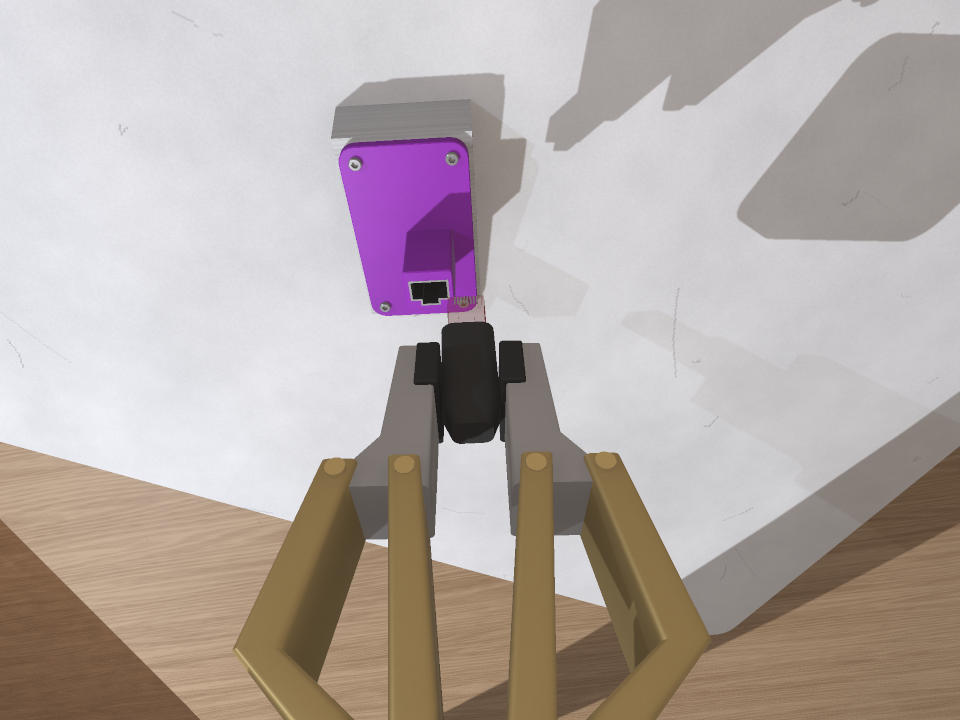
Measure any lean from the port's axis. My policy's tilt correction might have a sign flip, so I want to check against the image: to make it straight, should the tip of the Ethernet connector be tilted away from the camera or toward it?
The tip should be tilted away from the camera.
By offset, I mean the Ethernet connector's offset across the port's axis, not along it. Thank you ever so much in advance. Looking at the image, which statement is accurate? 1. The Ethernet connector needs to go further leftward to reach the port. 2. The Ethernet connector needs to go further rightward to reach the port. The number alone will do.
1
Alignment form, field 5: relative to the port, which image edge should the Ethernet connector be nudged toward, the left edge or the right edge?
Left edge
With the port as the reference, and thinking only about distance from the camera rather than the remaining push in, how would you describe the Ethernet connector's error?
Closer to the camera than the target
